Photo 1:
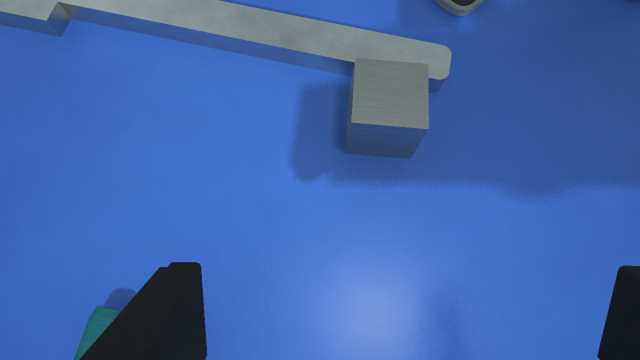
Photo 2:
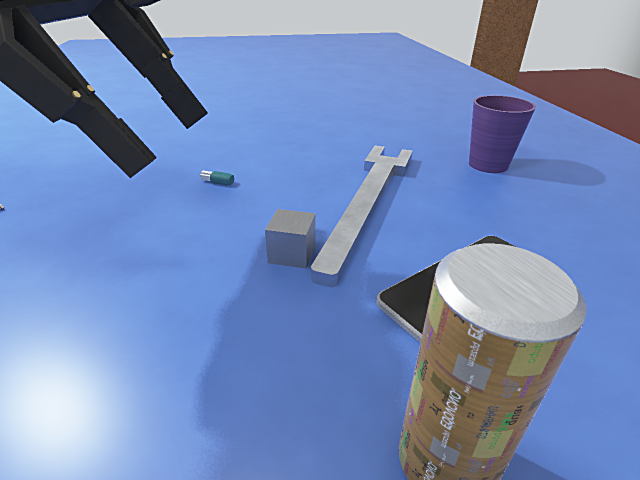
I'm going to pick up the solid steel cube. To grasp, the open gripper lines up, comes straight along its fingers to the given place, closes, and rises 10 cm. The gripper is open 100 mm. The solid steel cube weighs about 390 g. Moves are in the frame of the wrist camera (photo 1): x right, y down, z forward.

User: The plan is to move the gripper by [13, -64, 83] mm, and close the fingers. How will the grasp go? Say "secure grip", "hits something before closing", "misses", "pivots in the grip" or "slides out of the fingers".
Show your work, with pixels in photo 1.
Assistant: Open fingertips: [285, 110] and [501, 114]
Their height above the table: 44 mm
Way in: clear.
Between the pads: nothing. They close 3 mm short of it.
Answer: misses

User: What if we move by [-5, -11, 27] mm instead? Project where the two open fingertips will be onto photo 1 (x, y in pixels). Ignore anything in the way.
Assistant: [214, 246] and [529, 248]

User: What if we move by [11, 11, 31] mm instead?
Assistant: [267, 311] and [572, 313]

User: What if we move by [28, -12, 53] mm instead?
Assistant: [320, 232] and [578, 235]

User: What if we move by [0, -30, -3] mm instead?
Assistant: [201, 189] and [614, 194]

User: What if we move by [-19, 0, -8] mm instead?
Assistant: [108, 323] and [549, 325]

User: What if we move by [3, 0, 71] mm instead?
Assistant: [261, 255] and [493, 257]
